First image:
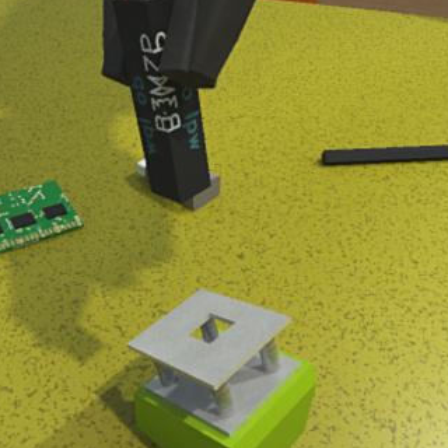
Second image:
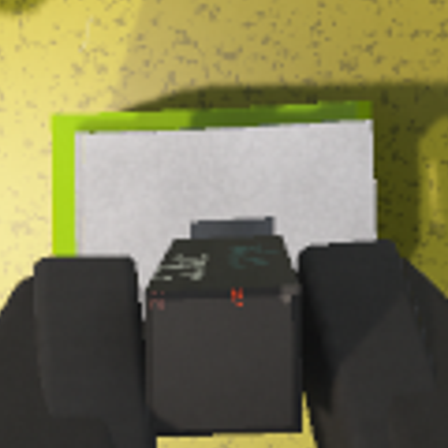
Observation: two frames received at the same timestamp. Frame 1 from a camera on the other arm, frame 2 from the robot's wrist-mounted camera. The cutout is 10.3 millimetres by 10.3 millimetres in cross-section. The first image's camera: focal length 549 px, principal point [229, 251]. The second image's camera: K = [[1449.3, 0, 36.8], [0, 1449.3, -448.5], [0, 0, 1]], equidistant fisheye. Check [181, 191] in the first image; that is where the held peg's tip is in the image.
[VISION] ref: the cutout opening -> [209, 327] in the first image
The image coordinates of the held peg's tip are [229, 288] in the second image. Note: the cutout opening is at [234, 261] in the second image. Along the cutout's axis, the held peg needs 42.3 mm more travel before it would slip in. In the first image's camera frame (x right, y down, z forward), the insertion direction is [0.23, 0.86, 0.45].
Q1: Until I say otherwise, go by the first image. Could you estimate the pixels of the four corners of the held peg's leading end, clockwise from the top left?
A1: [155, 194], [182, 179], [208, 188], [181, 204]
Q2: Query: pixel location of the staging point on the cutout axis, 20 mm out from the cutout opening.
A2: [190, 265]
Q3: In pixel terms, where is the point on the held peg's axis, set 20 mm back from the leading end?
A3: [167, 104]
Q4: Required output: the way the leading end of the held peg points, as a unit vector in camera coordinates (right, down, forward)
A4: [0.10, 0.82, 0.57]
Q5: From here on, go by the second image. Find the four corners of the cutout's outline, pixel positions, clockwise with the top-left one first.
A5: [189, 221], [276, 216], [278, 300], [191, 305]
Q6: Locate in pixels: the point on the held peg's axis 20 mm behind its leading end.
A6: [226, 318]
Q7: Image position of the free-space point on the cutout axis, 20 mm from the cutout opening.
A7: [267, 278]
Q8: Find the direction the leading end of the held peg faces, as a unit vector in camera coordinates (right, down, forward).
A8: [0.14, 0.38, 0.91]
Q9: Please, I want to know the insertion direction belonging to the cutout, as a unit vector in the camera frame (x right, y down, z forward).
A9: [-0.04, 0.38, 0.92]
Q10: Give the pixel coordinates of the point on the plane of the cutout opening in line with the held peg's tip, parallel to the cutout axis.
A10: [167, 249]
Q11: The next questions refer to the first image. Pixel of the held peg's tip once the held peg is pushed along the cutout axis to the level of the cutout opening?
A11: [225, 339]
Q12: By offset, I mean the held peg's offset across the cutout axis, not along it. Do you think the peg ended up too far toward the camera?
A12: Yes
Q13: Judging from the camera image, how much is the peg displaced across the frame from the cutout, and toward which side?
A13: 3.1 mm toward the right
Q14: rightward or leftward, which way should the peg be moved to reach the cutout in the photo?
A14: leftward
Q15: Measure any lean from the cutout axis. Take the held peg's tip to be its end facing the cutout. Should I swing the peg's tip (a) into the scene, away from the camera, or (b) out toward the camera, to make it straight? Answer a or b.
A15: b
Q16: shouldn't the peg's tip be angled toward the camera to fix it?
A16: yes
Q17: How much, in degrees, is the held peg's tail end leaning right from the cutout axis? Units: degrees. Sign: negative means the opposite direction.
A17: 6
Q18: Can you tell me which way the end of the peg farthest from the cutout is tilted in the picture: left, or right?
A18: Right
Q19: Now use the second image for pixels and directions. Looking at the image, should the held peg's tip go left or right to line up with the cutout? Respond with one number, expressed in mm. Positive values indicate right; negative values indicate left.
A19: 7.9
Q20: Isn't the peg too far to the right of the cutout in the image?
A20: No
